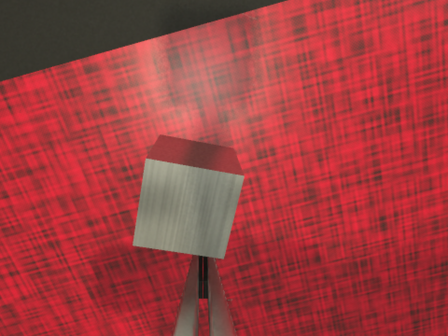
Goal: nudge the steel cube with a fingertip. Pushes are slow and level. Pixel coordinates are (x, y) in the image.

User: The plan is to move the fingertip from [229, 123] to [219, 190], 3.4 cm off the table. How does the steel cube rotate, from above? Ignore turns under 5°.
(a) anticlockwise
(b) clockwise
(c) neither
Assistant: b
